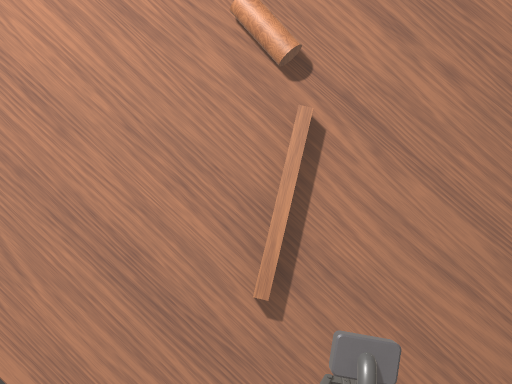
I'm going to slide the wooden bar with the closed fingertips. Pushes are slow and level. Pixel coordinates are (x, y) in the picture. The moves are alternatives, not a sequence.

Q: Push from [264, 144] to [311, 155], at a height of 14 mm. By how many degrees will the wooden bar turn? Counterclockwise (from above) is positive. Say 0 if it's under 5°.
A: -26

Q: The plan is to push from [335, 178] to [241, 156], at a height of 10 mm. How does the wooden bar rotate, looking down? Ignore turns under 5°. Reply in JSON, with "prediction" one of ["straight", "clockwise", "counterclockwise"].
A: {"prediction": "counterclockwise"}

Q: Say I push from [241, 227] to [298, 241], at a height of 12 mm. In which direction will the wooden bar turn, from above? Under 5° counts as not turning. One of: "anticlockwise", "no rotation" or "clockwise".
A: anticlockwise

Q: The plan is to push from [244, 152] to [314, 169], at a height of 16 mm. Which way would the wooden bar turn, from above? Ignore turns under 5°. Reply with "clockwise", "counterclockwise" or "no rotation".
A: clockwise
